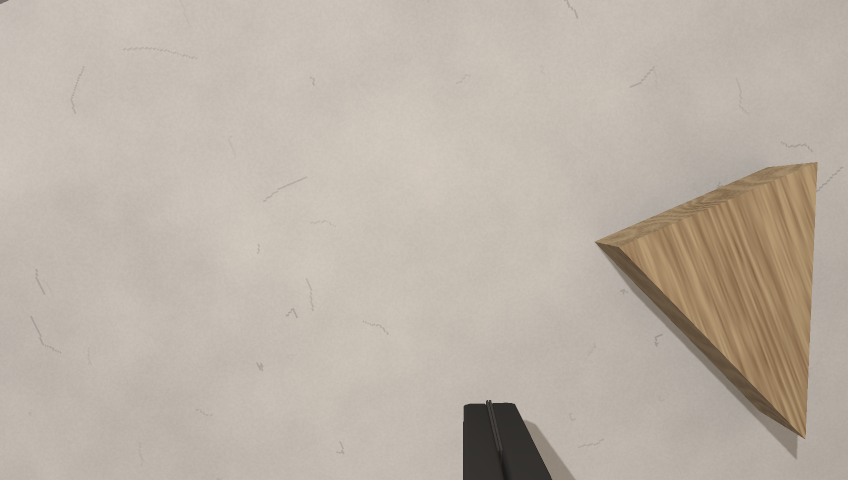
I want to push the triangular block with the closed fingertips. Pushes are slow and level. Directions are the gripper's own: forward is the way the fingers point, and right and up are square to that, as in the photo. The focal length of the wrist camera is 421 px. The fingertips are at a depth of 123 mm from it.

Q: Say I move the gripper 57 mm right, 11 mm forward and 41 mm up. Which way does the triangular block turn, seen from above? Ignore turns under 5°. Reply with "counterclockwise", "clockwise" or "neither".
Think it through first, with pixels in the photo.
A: The push goes from (488, 415) to (687, 266).
In the photo, it goes mostly right.
The center of mass is at (726, 280). Projected to the push's height, it's at (731, 281).
The push's line passes above the center of mass.
Pushing right, above the center of mass, turns it clockwise.
Answer: clockwise
